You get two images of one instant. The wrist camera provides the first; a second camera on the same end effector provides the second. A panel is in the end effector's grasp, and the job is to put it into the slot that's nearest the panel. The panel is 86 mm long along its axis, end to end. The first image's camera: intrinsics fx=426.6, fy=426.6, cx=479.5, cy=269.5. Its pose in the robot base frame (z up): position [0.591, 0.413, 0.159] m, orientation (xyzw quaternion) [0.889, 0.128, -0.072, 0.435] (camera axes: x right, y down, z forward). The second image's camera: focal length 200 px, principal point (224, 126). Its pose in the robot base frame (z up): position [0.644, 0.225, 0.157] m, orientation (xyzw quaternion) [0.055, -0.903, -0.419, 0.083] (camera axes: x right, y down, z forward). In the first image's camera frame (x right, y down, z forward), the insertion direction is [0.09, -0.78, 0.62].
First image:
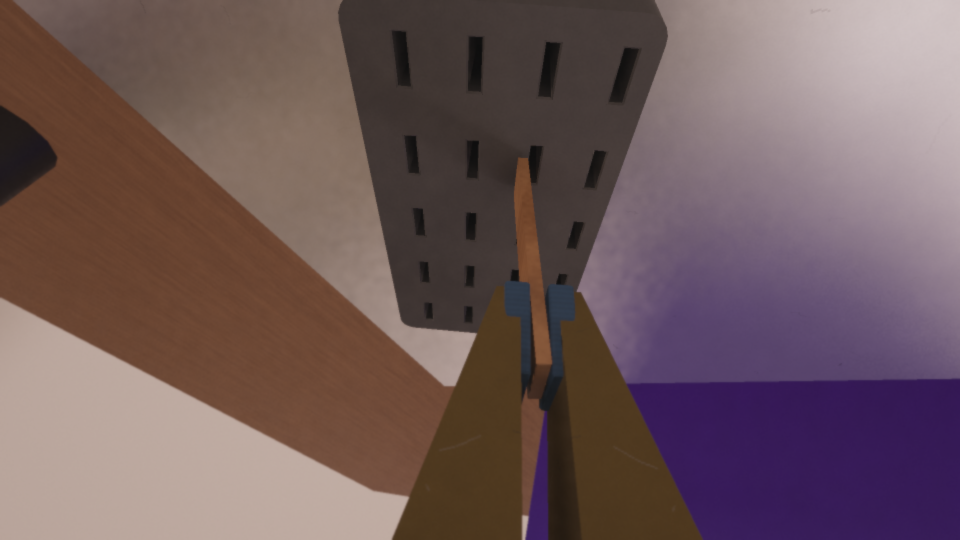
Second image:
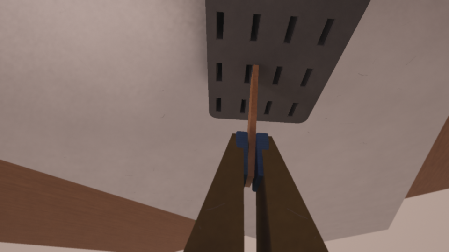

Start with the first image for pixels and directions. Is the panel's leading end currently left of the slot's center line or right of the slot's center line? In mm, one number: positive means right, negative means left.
-5
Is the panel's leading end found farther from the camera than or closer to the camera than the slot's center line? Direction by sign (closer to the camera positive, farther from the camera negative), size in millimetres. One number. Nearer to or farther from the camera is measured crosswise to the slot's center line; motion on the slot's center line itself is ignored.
-3
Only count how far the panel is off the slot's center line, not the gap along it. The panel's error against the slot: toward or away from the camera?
Away
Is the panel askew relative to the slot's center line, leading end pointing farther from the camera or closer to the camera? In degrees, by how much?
5° farther
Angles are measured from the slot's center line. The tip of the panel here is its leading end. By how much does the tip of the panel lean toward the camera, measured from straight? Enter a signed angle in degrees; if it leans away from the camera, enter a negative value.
-5°
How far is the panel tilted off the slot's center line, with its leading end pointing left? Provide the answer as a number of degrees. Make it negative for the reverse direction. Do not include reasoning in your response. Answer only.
+4
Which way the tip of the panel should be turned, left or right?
It should be turned to the right.
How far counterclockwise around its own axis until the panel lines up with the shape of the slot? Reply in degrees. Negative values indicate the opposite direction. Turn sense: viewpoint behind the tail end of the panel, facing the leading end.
0
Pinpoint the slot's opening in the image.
(533, 166)
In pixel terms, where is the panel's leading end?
(520, 176)
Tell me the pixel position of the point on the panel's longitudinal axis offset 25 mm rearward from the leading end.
(524, 219)
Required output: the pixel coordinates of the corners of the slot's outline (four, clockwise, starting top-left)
(530, 146), (542, 147), (535, 184), (525, 183)
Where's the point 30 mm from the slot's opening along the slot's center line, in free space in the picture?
(532, 223)
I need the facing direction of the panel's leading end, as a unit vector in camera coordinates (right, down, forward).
[0.01, -0.72, 0.69]
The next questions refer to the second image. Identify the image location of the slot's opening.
(248, 74)
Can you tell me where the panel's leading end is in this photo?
(254, 73)
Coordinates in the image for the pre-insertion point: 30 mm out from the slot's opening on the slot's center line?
(249, 100)
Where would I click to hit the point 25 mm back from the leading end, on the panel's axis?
(253, 97)
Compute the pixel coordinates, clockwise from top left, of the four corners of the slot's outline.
(246, 64), (252, 65), (249, 83), (244, 83)
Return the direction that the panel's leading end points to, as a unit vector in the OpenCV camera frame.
[0.12, -0.82, 0.57]
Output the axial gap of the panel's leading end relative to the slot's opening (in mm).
3
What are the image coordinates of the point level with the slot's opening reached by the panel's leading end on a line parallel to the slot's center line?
(254, 71)
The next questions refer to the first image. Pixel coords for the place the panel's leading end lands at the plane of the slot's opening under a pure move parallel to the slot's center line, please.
(520, 172)
